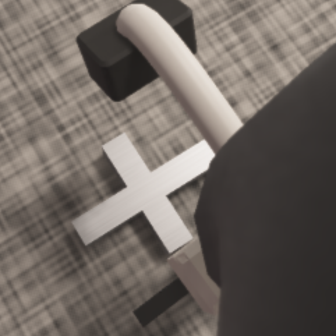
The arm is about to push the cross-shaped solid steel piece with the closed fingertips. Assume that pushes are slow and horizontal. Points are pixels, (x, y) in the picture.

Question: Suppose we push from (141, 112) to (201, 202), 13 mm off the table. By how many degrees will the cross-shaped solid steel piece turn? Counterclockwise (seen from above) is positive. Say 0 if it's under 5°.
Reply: -42
